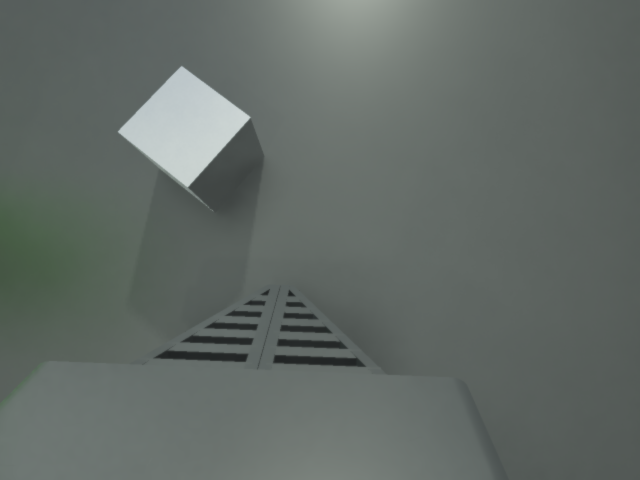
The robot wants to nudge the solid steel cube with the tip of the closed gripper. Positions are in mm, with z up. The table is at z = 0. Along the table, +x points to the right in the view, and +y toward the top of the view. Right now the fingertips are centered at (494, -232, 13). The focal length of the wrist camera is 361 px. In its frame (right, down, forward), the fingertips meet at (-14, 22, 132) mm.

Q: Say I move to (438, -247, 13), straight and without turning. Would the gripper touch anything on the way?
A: No
